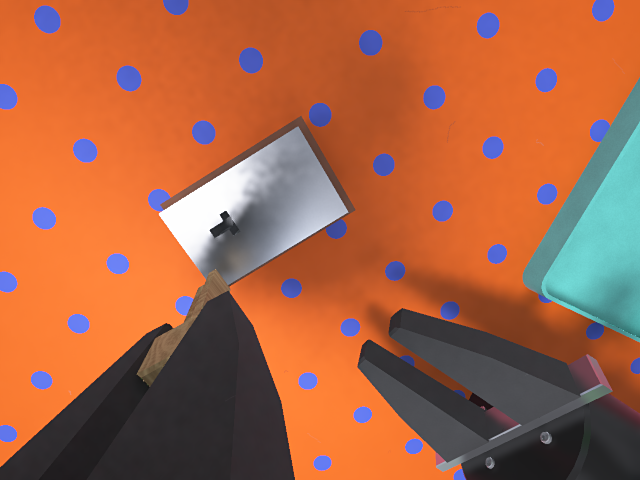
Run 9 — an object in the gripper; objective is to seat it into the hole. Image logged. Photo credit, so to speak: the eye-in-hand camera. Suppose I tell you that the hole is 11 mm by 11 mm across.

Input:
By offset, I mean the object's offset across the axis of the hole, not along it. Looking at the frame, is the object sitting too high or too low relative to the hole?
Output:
Too low

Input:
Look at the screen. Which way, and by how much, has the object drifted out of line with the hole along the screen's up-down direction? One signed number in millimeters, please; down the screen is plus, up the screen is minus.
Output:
+22.2 mm

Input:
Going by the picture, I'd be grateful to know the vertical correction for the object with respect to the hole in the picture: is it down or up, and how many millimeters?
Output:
Up, 22.2 mm

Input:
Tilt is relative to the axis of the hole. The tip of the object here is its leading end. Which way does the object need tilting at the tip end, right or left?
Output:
Right

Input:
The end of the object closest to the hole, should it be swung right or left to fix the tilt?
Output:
It should be swung right.

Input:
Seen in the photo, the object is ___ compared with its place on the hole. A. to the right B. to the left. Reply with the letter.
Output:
B

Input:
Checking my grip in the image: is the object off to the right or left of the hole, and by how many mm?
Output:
Left, 3.3 mm

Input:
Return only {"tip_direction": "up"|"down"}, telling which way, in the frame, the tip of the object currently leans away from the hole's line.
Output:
{"tip_direction": "up"}
